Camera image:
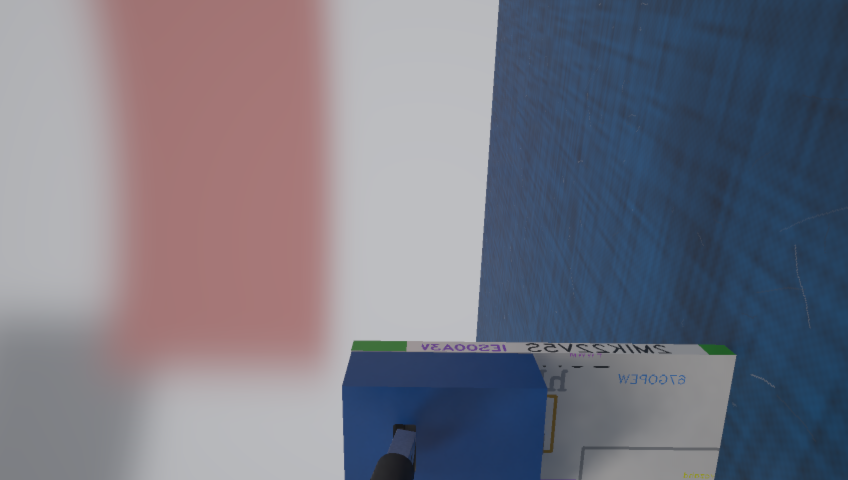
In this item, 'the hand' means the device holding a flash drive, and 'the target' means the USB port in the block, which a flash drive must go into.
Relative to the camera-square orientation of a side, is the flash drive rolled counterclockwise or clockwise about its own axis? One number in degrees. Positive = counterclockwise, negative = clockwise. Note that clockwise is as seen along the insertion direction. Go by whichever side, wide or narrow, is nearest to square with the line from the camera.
11

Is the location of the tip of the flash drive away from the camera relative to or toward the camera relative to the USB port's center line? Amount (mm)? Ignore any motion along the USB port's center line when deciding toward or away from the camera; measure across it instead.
0 mm

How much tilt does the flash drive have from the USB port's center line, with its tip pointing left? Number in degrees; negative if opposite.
-8

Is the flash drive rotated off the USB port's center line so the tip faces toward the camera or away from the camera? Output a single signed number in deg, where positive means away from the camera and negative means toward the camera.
8

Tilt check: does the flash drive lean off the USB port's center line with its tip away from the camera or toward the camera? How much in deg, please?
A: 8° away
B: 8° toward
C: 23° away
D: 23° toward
A

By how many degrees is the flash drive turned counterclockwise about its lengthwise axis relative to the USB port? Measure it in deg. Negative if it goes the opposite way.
-5

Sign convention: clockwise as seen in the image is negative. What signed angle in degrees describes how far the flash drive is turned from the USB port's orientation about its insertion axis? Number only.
-5

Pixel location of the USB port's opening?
[404, 449]

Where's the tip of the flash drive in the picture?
[404, 455]

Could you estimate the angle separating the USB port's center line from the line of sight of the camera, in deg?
36°

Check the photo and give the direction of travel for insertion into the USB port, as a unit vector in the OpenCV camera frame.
[0.00, -0.26, 0.96]

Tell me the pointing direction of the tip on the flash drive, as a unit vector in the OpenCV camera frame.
[0.14, -0.12, 0.98]

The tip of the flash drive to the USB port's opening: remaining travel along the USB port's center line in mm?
3 mm

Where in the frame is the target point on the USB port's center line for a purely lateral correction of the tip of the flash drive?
[404, 456]

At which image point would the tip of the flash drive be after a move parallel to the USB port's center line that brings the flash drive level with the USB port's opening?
[404, 448]
